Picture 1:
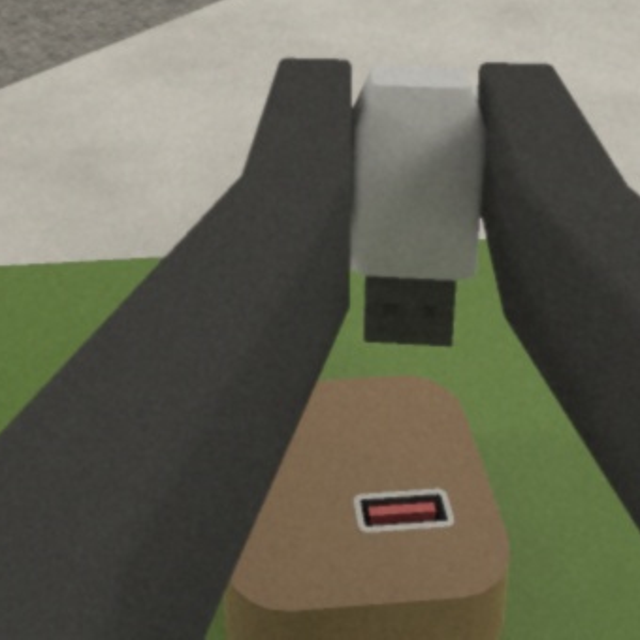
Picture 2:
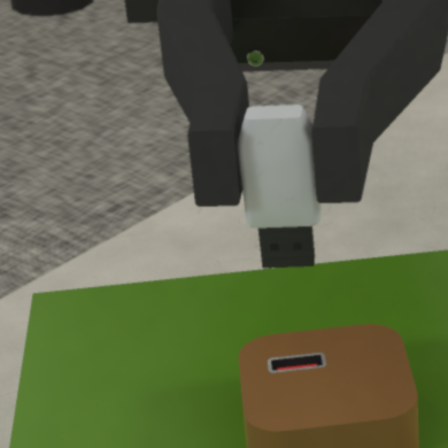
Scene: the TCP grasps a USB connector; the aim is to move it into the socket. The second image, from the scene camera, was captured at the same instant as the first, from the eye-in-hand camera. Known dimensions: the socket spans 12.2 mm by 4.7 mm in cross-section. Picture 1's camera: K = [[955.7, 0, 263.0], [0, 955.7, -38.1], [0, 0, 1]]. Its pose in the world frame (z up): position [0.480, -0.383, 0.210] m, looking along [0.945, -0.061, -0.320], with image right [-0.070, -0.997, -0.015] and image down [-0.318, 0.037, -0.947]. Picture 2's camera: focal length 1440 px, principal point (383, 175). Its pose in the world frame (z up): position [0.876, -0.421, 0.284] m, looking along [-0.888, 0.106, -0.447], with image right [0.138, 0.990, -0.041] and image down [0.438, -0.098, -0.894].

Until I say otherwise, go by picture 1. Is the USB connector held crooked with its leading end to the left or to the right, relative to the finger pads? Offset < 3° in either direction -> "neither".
neither
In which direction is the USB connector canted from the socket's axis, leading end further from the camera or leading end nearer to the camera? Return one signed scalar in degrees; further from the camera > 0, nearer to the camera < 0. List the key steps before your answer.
Leading end at (407, 334)
30 mm back along its center line: (416, 138)
If it were straight, that would be at (414, 142)
The difference has a component of 4.3 px further from the camera
At about 3.83 px/mm, that's 4.3 / 3.83 = 1.1 mm
Its top leans asin(1.1 / 30) = 2° that way, so its leading end points nearer to the camera
Final answer: -2
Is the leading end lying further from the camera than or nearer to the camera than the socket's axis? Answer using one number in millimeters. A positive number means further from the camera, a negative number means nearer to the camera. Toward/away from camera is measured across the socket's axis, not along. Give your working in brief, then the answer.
Picture 1: leading end at (407, 334), socket at (403, 510)
Picture 2: leading end at (288, 262), socket at (296, 362)
Let g be the gap along the axis, d the offset away from picture 1's camera, and s the offset to the right in picture 1
s ≈ -0.5 mm
In picture 1 it looks 21.1 mm out along the axis: 0.67 g + 0.74 d = 21.1
In picture 2 it looks 23.0 mm out along the axis: 0.83 g - 0.54 d + 0.11 s = 23.0
Solving: g = 29.2 mm, d = 2.1 mm
Final answer: 2.1
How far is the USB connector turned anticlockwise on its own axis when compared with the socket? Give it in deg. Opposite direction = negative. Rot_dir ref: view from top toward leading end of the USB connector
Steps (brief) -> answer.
Across its leading end, its midline runs from (363, 332) to (450, 337)
Matched to the socket, that would run from (364, 337) to (449, 332)
So it's rolled about 9° clockwise
Final answer: -9
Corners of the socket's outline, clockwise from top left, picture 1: (359, 499), (440, 493), (448, 521), (364, 527)
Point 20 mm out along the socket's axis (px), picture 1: (408, 400)
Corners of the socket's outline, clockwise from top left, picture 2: (270, 360), (320, 354), (322, 365), (272, 371)
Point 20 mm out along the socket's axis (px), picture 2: (291, 291)
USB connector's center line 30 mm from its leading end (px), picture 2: (277, 147)
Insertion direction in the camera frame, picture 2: [0.04, 0.89, 0.45]
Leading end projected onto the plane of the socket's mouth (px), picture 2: (297, 368)
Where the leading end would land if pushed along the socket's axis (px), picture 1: (400, 496)
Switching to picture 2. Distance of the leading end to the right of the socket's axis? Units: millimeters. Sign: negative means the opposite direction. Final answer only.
0.0
